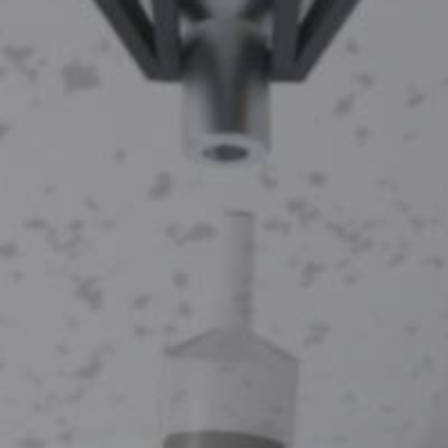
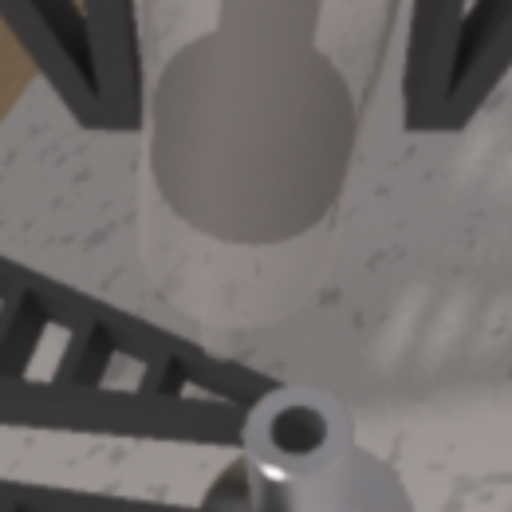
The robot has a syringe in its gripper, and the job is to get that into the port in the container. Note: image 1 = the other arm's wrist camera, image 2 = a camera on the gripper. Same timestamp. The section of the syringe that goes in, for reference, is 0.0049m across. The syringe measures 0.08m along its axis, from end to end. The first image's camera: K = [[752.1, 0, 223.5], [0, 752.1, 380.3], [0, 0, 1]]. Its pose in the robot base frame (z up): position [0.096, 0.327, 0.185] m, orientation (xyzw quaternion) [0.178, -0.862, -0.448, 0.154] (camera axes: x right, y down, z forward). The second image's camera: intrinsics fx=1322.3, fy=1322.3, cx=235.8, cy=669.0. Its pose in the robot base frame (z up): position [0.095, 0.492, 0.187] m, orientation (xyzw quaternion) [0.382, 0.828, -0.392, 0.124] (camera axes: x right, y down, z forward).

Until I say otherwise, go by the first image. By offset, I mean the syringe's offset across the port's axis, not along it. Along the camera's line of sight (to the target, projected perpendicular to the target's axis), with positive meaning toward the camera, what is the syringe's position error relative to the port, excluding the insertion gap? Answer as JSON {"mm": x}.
{"mm": 8}
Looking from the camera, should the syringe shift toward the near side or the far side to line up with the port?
Far side
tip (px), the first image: (238, 213)
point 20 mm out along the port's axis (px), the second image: (290, 309)
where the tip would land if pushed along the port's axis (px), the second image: (230, 402)
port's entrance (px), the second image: (298, 430)
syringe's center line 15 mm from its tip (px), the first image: (231, 338)
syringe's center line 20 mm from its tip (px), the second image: (238, 222)
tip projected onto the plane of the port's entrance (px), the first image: (238, 129)
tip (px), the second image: (221, 342)
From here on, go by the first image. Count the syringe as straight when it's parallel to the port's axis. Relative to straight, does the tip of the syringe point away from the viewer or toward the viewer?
toward
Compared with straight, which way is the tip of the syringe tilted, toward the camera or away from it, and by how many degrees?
Toward the camera, 11°
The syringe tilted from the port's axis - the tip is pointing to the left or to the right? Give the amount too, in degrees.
4° right
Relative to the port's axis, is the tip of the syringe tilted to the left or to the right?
right
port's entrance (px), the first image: (226, 153)
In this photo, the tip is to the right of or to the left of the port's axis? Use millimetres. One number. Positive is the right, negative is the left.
2
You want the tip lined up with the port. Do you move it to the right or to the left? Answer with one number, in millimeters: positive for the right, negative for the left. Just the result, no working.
-2
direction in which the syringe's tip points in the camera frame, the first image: [0.06, -0.99, -0.13]
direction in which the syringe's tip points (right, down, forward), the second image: [-0.08, 0.28, 0.96]
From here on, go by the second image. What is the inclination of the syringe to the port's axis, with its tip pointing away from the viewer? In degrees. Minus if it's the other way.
8
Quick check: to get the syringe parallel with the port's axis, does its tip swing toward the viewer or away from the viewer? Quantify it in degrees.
8° toward
